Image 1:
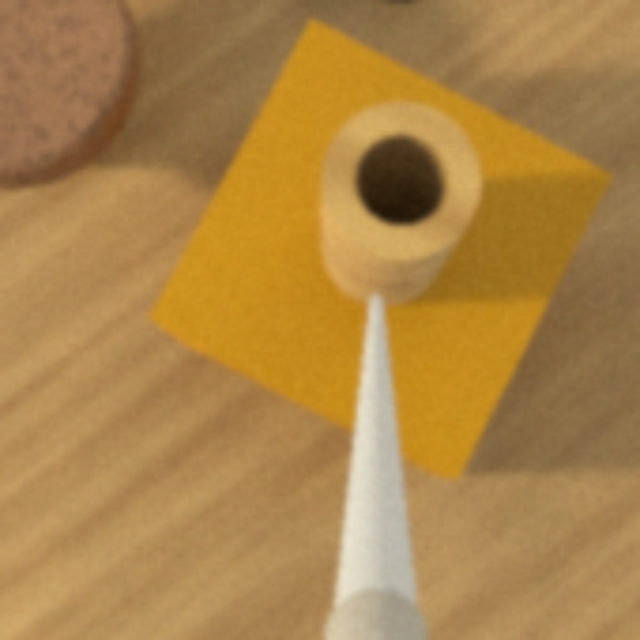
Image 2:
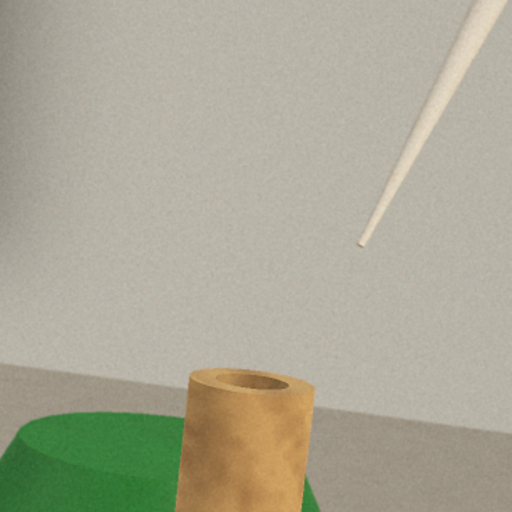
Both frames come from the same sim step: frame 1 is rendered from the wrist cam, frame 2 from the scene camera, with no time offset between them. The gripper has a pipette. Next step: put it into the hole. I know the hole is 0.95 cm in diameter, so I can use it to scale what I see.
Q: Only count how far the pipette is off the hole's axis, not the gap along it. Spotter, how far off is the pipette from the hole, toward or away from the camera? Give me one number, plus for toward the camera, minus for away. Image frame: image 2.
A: -8.1 mm

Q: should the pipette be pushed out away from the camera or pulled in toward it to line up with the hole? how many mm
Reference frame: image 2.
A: pulled in toward the camera, 8.1 mm

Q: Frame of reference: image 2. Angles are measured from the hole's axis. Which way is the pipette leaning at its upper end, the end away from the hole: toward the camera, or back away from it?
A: Back away from it

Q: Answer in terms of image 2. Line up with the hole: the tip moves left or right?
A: left

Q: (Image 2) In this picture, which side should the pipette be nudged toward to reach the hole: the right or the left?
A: It should be nudged toward the left.
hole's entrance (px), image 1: [401, 180]
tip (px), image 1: [376, 301]
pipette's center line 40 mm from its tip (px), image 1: [376, 551]
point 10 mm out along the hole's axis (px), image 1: [406, 162]
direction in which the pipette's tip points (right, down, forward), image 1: [0.00, -0.38, 0.92]
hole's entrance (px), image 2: [252, 381]
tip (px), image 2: [360, 245]
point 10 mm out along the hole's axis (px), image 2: [260, 304]
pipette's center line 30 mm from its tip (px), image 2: [462, 50]
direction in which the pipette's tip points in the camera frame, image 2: [-0.48, 0.87, -0.15]
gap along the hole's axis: 18.0 mm
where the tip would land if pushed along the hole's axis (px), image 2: [344, 380]
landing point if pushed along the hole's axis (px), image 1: [370, 318]
